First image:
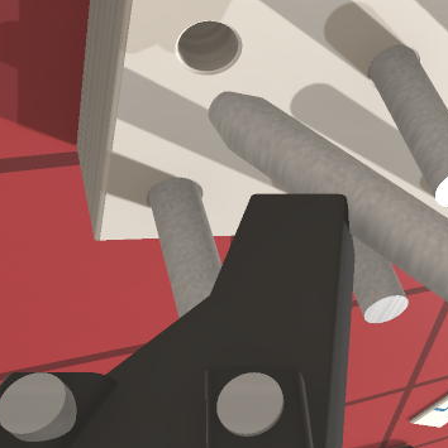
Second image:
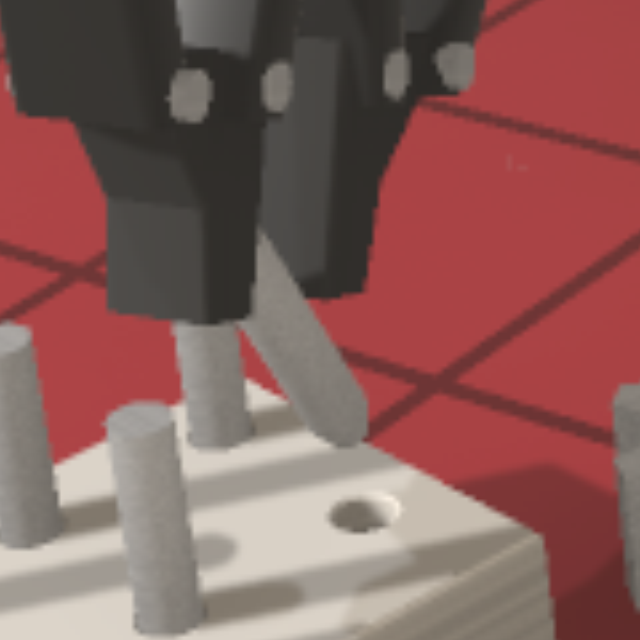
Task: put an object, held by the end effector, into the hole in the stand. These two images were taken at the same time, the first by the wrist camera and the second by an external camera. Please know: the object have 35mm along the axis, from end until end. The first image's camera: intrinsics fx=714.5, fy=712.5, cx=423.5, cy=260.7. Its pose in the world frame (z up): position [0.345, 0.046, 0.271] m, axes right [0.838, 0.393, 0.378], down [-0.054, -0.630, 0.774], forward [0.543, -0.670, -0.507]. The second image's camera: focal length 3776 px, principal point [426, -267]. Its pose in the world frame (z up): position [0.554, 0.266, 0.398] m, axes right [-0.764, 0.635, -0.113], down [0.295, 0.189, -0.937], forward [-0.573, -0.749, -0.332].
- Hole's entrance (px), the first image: [209, 48]
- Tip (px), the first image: [222, 108]
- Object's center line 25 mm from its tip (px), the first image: [406, 231]
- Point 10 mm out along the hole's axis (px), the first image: [231, 108]
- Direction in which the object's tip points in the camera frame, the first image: [-0.78, -0.54, 0.33]
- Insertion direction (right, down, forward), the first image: [-0.38, -0.77, 0.51]
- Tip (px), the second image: [349, 431]
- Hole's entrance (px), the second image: [364, 512]
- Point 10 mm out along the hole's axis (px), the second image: [352, 423]
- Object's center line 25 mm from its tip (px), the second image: [258, 290]
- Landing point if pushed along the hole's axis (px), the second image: [359, 507]
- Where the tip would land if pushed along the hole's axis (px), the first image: [204, 57]
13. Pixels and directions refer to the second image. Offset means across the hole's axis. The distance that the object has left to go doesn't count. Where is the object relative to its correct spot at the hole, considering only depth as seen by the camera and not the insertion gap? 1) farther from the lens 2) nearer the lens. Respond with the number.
1
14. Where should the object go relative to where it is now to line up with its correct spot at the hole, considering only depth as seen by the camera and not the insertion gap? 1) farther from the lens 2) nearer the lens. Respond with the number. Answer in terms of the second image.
2
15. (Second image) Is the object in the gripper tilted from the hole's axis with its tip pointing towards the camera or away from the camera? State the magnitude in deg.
Away, 25°
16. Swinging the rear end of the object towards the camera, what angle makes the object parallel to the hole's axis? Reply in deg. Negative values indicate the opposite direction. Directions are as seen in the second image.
-25
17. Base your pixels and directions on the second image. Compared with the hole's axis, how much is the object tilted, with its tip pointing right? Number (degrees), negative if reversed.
+15
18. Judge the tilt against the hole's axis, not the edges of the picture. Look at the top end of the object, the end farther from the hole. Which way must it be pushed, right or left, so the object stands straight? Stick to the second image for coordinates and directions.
Right
